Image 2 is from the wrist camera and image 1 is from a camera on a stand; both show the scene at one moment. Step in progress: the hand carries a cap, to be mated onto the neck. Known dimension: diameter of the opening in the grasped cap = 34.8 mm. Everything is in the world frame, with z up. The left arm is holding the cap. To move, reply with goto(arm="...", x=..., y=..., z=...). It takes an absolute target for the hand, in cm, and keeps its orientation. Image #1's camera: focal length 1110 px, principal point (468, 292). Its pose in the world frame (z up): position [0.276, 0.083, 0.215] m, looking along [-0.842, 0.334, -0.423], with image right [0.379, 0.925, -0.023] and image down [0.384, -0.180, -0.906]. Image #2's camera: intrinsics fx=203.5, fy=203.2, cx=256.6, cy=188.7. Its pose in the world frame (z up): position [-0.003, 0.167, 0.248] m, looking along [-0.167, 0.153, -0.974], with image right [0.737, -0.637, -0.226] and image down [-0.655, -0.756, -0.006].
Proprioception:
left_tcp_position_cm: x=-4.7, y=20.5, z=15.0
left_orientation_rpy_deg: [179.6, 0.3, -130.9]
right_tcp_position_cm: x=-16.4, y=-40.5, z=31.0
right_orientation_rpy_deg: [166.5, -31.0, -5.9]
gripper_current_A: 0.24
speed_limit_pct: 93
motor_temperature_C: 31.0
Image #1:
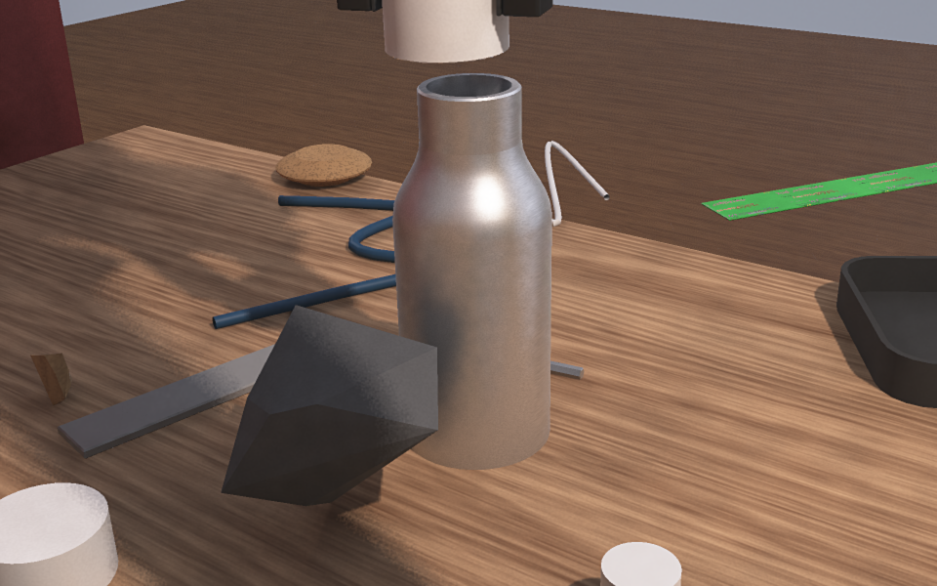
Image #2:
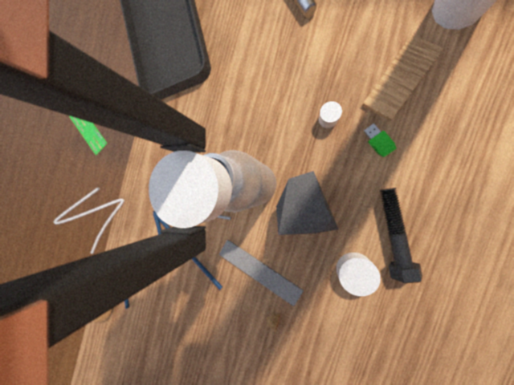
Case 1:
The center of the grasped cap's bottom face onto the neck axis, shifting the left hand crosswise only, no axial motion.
goto(arm="left", x=-4.2, y=21.0, z=15.0)
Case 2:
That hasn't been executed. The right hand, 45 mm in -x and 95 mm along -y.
goto(arm="right", x=-20.9, y=-50.0, z=31.0)
